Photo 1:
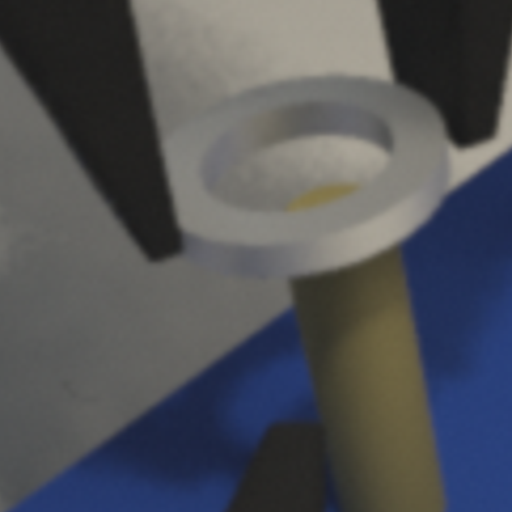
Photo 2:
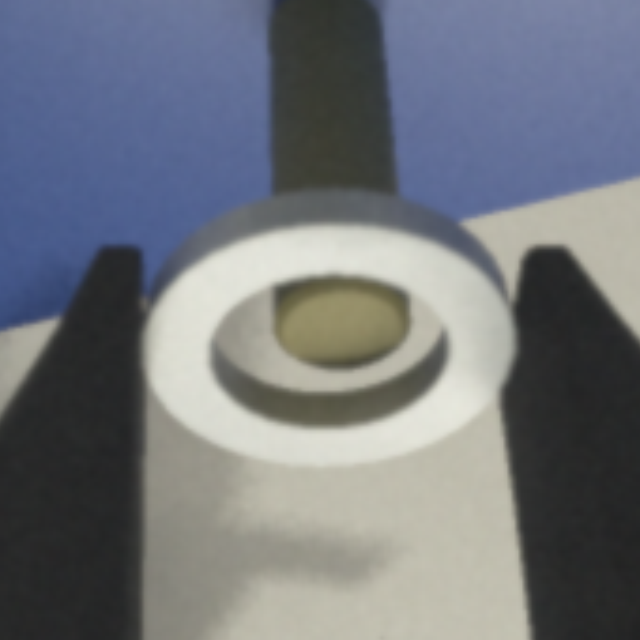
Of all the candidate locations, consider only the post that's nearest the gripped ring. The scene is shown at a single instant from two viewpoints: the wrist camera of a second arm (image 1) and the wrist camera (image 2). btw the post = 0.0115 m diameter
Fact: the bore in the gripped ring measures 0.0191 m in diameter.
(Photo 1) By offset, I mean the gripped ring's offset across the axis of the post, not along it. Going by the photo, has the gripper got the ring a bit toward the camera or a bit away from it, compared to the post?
A bit away from the camera, 2.9 mm.

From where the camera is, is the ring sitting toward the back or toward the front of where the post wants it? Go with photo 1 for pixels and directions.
back
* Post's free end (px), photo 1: (333, 212)
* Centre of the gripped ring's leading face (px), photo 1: (303, 189)
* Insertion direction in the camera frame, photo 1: [0.17, 0.76, 0.62]
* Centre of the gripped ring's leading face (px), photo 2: (327, 317)
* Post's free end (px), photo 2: (342, 332)
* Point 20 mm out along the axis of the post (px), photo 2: (351, 533)
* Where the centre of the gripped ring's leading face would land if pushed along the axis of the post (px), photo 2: (327, 304)
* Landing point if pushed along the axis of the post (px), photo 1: (305, 201)

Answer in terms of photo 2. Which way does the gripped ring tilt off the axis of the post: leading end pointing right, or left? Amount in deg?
Left, 0.1 degrees
